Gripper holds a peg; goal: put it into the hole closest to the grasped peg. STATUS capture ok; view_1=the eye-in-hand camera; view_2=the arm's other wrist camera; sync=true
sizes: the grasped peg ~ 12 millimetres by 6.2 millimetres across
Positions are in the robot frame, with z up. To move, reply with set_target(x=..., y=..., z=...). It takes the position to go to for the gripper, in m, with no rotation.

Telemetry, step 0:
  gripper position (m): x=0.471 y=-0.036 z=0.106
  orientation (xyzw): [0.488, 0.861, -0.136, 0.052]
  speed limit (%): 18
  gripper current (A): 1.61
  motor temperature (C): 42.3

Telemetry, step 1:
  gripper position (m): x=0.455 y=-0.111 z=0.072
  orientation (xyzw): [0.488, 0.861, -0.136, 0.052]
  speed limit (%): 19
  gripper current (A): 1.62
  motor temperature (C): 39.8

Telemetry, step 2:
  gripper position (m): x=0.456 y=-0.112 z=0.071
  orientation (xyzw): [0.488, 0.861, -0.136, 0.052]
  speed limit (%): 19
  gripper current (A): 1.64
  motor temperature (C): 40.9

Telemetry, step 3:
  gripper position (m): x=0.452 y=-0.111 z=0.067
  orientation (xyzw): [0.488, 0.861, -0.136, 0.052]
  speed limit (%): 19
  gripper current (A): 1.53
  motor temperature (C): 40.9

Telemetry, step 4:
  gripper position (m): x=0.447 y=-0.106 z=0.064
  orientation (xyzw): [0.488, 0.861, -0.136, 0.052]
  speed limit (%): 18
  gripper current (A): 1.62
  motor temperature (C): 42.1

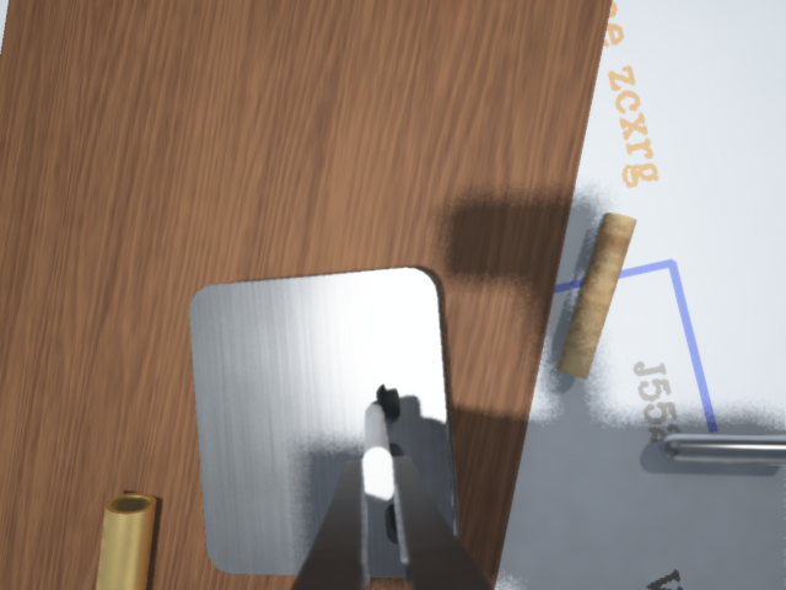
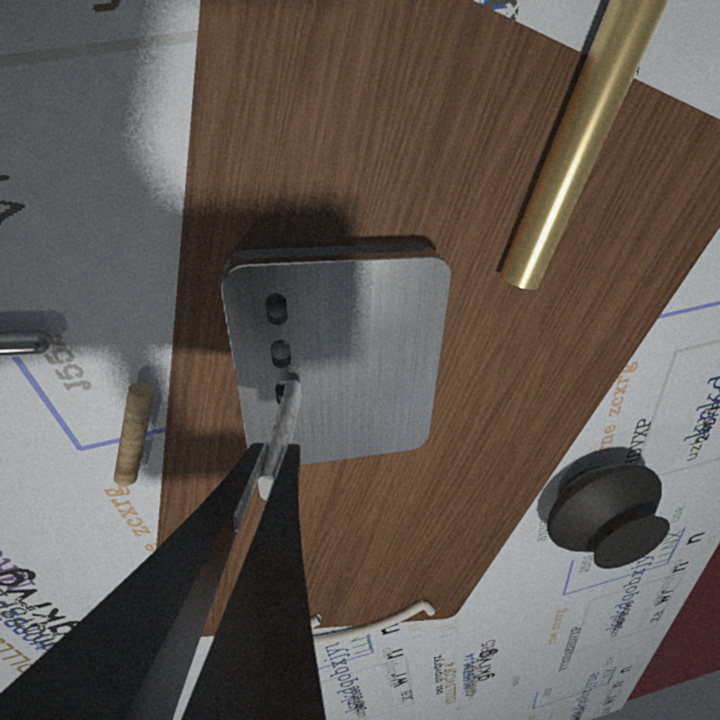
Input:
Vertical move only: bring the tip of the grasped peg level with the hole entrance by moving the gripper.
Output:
set_target(x=0.447, y=-0.106, z=0.058)
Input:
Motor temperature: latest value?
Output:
42.1 C
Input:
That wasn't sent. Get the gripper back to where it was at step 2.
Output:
set_target(x=0.456, y=-0.112, z=0.071)
